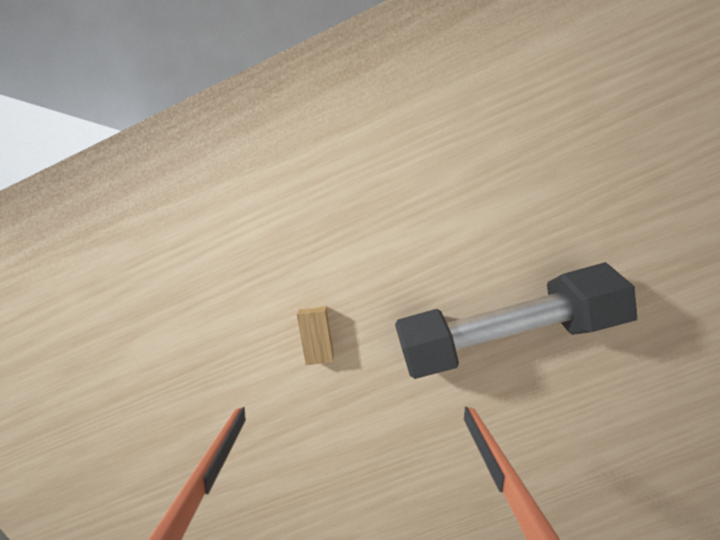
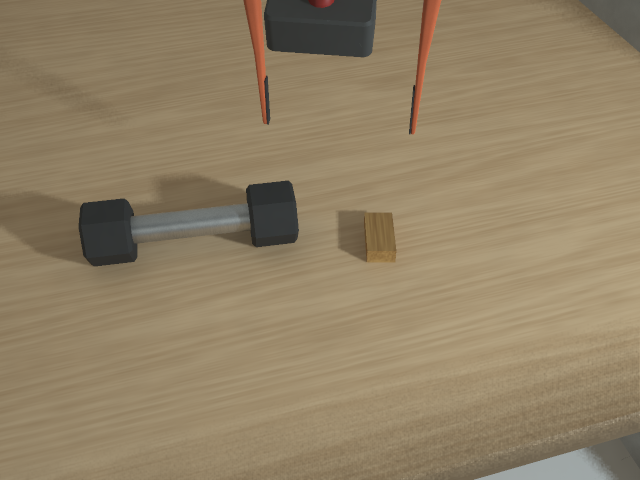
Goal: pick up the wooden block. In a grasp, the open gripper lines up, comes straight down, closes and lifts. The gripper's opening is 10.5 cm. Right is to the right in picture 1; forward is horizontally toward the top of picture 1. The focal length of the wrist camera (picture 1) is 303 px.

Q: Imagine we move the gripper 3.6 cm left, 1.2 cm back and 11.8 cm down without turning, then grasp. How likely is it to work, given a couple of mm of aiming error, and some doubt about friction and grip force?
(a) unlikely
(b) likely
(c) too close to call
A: a

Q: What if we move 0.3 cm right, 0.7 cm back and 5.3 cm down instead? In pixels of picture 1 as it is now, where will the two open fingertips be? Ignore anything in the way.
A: (279, 367) and (439, 367)

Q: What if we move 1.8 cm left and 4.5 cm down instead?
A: (242, 364) and (409, 364)

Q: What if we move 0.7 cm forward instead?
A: (244, 400) and (465, 399)

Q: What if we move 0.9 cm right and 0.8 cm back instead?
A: (266, 427) and (481, 427)

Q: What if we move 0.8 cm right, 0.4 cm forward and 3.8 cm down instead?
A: (281, 365) and (456, 365)

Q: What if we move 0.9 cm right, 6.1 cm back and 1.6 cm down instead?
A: (279, 487) and (461, 486)

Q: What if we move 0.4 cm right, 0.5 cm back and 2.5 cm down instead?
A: (269, 389) and (454, 389)

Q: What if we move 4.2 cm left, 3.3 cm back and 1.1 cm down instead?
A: (178, 453) and (374, 452)
